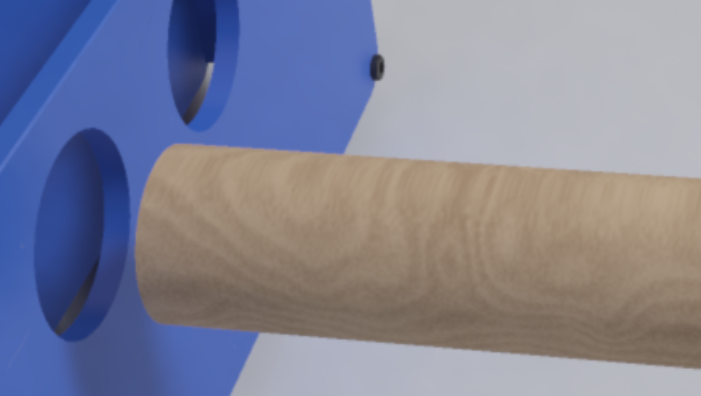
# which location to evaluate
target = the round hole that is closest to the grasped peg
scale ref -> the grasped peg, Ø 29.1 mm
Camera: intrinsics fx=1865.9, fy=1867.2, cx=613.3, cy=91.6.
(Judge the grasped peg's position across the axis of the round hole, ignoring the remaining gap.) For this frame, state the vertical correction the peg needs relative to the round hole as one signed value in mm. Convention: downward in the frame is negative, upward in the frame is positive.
-1.2 mm
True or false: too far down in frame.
False
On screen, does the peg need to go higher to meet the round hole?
No
